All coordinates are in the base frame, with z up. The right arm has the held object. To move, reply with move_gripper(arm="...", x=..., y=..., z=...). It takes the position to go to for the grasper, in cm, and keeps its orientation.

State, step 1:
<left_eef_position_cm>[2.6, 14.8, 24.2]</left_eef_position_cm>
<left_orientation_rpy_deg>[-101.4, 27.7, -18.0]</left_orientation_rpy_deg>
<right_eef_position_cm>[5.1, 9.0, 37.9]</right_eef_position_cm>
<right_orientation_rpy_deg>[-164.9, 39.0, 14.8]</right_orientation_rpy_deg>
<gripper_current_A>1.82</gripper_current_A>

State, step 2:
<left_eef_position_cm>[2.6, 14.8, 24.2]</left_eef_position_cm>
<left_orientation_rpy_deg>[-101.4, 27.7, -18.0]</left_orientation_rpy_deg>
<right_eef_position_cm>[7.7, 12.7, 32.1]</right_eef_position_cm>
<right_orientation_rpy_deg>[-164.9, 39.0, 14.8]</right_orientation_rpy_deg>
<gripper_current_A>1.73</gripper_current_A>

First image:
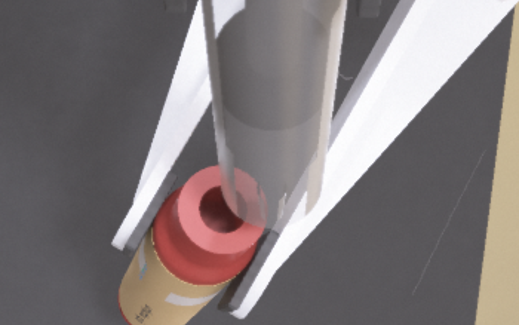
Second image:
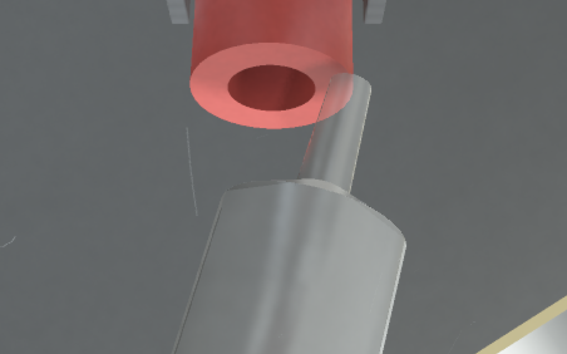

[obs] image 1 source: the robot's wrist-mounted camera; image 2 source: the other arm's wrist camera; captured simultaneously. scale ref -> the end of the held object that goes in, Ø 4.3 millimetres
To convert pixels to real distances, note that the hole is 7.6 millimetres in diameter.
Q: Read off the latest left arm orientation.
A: [-101.4, 27.7, -18.0]
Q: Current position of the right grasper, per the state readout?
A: [7.7, 12.7, 32.1]
